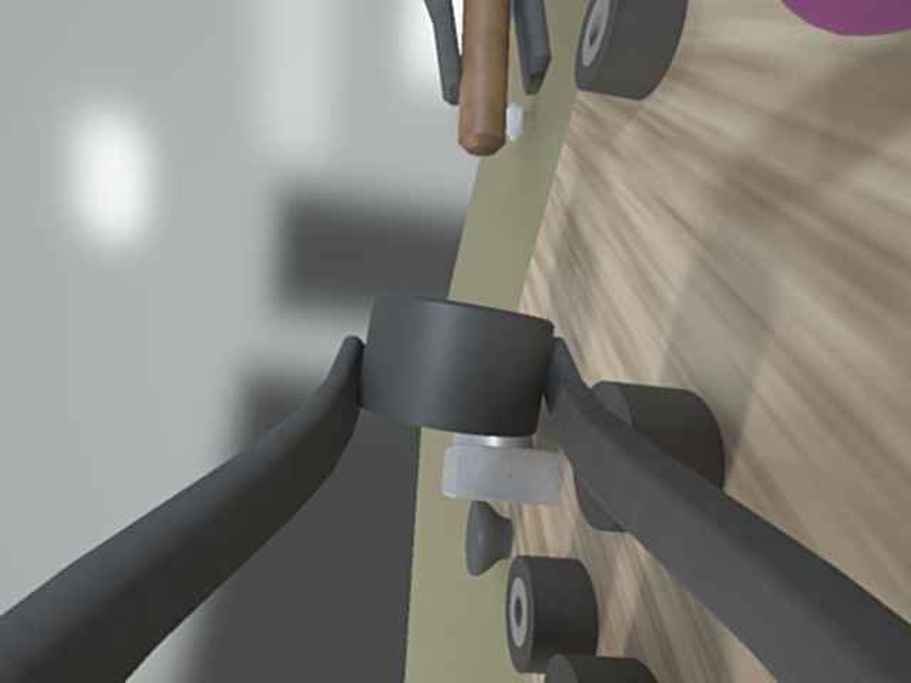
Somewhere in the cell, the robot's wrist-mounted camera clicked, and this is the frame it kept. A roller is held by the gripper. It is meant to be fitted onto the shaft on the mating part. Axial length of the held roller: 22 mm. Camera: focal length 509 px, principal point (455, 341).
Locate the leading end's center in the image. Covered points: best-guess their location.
(464, 307)
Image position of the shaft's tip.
(481, 151)
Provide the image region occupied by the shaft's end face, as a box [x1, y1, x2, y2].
[466, 146, 496, 156]
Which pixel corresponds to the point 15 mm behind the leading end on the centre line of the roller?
(452, 381)
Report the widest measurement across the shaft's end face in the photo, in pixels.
30 px
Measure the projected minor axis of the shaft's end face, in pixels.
11 px
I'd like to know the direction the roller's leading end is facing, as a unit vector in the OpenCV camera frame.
[0.16, -0.99, -0.02]
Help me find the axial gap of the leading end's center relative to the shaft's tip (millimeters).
31.3 mm
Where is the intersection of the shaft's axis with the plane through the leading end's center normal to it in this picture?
(476, 308)
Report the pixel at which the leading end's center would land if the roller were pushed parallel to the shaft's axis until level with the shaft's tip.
(469, 151)
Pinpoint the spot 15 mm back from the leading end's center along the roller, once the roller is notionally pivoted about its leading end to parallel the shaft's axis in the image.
(462, 382)
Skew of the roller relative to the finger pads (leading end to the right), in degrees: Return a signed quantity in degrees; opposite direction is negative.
9
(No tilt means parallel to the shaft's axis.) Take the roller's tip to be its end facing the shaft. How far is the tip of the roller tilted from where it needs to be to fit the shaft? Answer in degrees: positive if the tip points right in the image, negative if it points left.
+8°
